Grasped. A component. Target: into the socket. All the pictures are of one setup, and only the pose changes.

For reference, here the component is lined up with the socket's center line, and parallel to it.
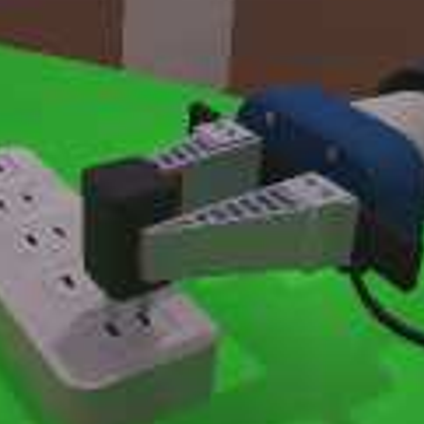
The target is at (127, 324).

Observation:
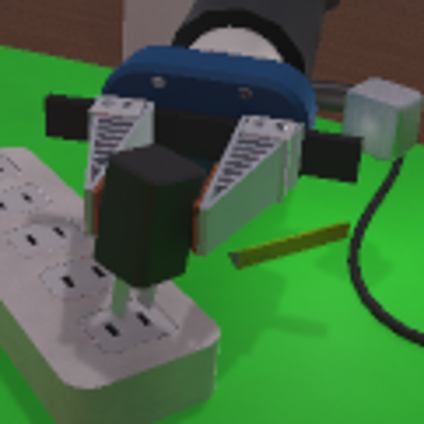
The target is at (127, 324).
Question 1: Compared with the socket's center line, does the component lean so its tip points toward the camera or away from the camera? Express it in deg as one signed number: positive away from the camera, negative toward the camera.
-3
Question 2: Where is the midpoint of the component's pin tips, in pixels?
(131, 311)
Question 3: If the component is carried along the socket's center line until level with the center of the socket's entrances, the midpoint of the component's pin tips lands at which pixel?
(131, 327)
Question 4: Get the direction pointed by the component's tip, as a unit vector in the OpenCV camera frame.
[-0.16, 0.85, 0.51]

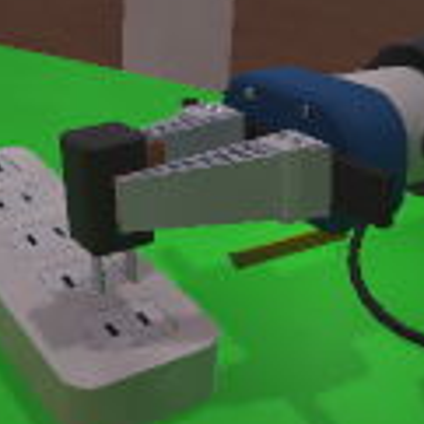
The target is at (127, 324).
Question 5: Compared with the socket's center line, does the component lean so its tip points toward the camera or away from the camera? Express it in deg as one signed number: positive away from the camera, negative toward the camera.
-8
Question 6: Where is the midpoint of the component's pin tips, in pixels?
(116, 285)
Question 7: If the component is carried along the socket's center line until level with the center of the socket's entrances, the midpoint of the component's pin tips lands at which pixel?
(116, 306)
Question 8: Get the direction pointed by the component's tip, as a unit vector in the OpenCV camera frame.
[0.06, 0.90, 0.44]

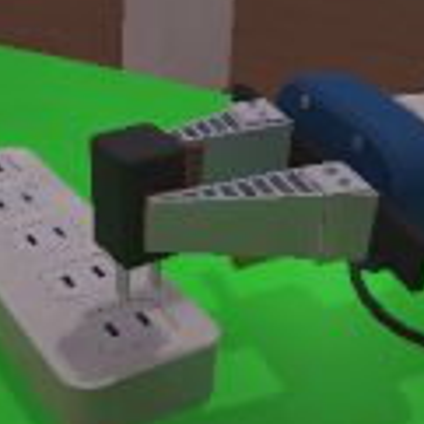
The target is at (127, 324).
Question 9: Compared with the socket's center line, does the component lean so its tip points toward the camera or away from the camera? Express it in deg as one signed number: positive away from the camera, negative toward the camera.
-2
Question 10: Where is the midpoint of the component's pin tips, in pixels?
(139, 291)
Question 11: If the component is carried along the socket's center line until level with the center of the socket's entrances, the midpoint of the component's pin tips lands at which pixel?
(138, 320)
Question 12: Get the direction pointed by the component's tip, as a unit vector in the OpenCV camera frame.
[0.00, 0.84, 0.54]

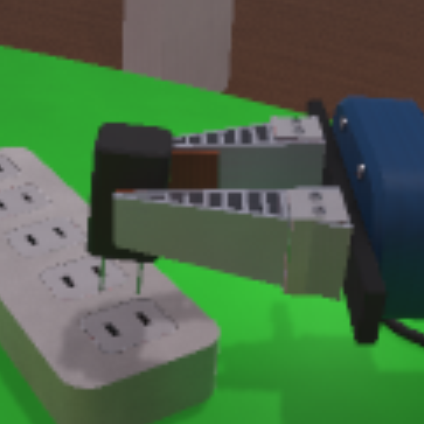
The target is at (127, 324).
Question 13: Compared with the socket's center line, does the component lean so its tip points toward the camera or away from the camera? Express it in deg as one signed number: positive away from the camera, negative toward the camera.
-3
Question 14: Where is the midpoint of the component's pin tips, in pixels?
(119, 288)
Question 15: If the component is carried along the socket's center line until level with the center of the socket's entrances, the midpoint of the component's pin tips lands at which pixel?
(119, 317)
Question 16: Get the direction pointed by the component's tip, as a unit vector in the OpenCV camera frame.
[-0.10, 0.85, 0.51]

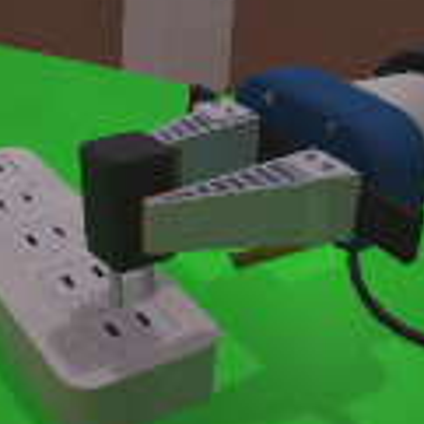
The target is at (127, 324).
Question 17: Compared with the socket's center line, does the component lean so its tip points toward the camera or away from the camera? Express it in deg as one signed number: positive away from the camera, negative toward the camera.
-6
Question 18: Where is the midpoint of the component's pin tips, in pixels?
(133, 299)
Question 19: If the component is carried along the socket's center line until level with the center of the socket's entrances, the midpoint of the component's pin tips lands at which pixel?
(133, 322)
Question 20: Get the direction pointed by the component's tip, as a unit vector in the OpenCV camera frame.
[0.03, 0.88, 0.47]

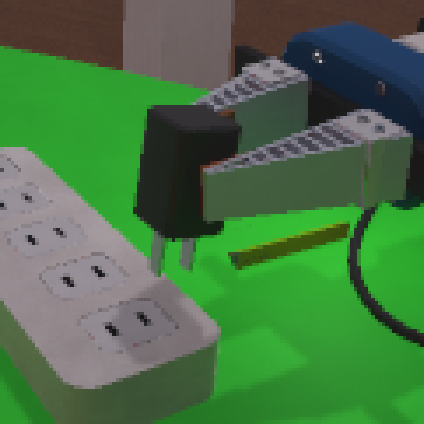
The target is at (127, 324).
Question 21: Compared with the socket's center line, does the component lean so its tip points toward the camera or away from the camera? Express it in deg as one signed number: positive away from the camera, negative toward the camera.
-7
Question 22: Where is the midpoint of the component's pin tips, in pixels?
(169, 270)
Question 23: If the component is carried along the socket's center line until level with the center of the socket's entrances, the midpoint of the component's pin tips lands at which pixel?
(168, 311)
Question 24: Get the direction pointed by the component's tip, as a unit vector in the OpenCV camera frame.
[-0.13, 0.88, 0.46]

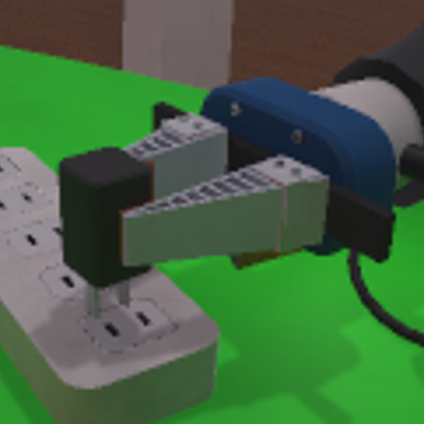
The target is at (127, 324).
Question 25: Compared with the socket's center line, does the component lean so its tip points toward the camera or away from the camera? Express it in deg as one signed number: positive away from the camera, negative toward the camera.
-3
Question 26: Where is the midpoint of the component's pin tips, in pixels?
(108, 310)
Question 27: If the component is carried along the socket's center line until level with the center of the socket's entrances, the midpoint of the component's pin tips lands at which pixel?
(108, 316)
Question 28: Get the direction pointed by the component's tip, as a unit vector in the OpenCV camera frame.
[-0.01, 0.85, 0.52]
